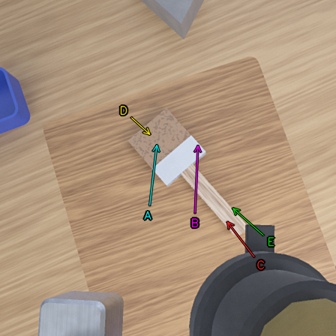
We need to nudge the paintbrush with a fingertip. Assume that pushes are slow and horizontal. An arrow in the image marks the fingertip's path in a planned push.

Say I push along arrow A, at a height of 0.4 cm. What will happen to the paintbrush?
It slides, and turns clockwise by about 20° (seen from above).
